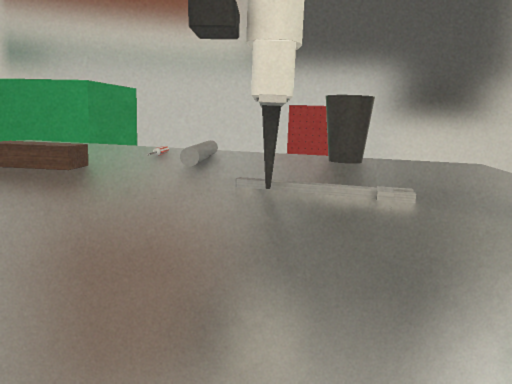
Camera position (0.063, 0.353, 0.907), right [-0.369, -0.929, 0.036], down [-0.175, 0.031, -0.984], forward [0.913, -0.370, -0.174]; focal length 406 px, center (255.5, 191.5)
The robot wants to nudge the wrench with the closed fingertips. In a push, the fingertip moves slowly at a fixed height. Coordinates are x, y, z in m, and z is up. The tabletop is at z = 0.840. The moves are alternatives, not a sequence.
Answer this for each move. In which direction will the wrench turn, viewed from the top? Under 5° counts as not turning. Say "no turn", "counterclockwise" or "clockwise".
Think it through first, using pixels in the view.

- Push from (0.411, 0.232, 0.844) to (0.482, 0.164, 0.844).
Center of mass: (328, 189)
Path: (236, 188) to (272, 176)
Looking along the push, its line passes 0.075 m left of the center of mass.
Pushing on the left turns it clockwise.
Answer: clockwise

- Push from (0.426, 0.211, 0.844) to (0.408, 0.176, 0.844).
Center of mass: (328, 189)
Path: (252, 185) to (291, 187)
Looking along the push, its line passes 0.004 m right of the center of mass.
That leaves almost no lever to turn it.
Answer: no turn

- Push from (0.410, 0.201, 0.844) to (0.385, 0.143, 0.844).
Center of mass: (328, 189)
Path: (267, 188) to (334, 190)
Looking along the push, its line passes 0.009 m right of the center of mass.
The fingertip meets that side 76° from head-on, so it slides along it, and the force ends up near the center of mass.
Answer: no turn

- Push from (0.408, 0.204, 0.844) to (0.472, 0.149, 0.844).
Center of mass: (328, 189)
Path: (265, 188) to (287, 177)
Looking along the push, its line passes 0.055 m left of the center of mass.
Pushing on the left turns it clockwise.
Answer: clockwise

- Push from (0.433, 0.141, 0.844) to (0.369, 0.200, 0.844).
Center of mass: (328, 189)
Path: (311, 182) to (287, 196)
Looking along the push, its line passes 0.024 m right of the center of mass.
Pushing on the right turns it counterclockwise.
Answer: counterclockwise

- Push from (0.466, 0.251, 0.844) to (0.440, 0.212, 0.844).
Center of mass: (328, 189)
Path: (201, 180) to (246, 183)
The line of the push goes through the center of mass.
That leaves almost no lever to turn it.
Answer: no turn

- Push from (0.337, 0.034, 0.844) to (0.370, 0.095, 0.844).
Center of mass: (328, 189)
Path: (463, 196) to (386, 192)
Looking along the push, its line passes 0.001 m right of the center of mass.
That leaves almost no lever to turn it.
Answer: no turn
